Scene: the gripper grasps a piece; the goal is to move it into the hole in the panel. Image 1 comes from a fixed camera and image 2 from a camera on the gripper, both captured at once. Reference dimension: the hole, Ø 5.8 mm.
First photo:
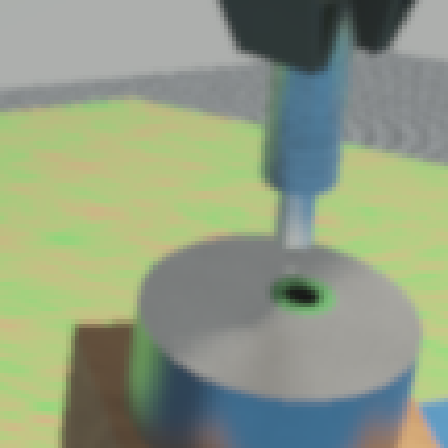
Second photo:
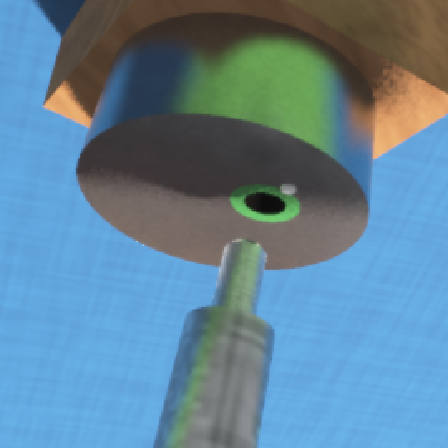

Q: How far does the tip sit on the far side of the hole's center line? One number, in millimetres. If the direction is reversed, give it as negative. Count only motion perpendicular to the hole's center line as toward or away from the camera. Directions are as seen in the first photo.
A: +0.4

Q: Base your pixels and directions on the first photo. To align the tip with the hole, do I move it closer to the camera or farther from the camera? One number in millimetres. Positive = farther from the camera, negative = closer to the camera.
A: -0.4

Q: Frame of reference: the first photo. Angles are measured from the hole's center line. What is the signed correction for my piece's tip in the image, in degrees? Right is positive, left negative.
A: -3°

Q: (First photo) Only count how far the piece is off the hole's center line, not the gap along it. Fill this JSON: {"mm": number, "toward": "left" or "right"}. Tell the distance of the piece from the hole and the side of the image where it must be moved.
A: {"mm": 2.7, "toward": "right"}
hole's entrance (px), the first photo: (302, 295)
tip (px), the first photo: (291, 244)
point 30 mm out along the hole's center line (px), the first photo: (334, 111)
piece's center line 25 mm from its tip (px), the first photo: (308, 84)
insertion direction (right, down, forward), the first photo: [-0.14, 0.77, 0.62]
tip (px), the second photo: (246, 247)
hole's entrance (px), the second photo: (265, 203)
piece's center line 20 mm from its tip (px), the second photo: (214, 405)
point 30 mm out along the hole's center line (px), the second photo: (226, 436)
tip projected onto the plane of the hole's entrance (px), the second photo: (256, 193)
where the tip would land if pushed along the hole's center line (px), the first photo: (283, 291)

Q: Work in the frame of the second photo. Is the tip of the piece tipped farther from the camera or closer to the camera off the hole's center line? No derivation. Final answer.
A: farther

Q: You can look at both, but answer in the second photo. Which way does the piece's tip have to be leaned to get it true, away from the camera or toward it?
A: Toward

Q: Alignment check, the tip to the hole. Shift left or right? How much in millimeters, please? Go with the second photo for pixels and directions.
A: right, 1.4 mm

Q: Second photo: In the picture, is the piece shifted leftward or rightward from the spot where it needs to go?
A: It's shifted leftward.
